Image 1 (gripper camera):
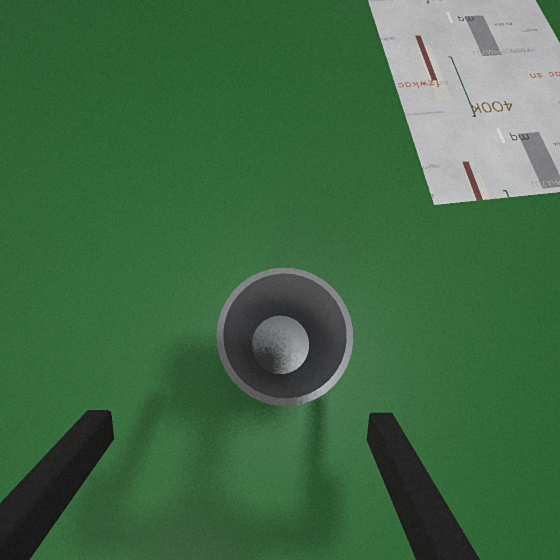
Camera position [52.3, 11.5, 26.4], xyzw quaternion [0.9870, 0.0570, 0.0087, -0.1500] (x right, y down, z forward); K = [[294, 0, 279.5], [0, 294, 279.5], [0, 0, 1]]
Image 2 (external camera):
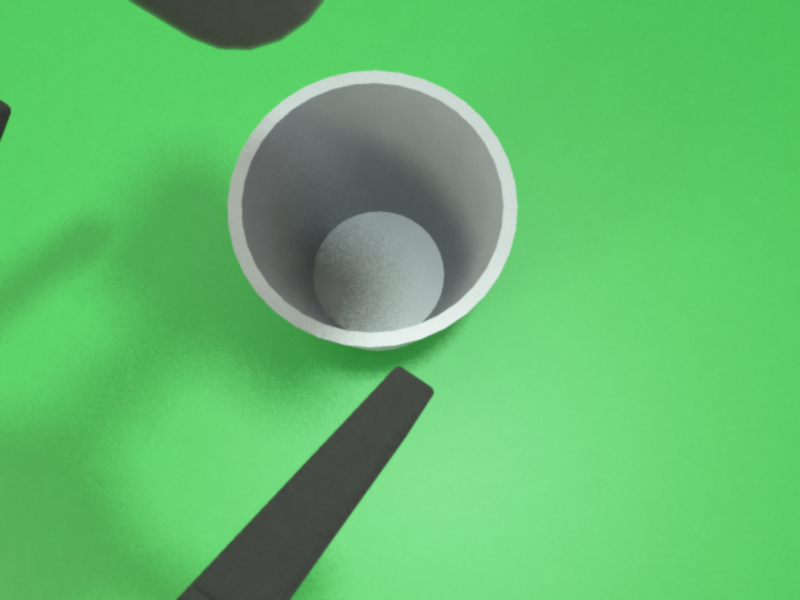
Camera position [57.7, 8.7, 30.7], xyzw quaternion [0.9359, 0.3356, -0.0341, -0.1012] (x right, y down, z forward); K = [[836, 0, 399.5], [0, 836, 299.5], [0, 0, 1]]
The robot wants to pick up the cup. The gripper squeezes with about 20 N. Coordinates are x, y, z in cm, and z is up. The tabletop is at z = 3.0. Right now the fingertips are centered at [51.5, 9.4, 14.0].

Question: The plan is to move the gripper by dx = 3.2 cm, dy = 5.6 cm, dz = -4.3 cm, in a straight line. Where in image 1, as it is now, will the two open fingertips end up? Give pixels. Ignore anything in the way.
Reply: [233, 311] and [400, 314]

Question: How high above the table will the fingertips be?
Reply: 6.7 cm

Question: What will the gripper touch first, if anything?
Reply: The cup

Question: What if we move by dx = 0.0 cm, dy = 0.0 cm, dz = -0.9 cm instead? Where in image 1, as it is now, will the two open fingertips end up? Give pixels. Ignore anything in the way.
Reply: [125, 420] and [360, 422]

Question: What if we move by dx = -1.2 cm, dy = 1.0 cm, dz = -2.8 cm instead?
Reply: [123, 389] and [324, 391]
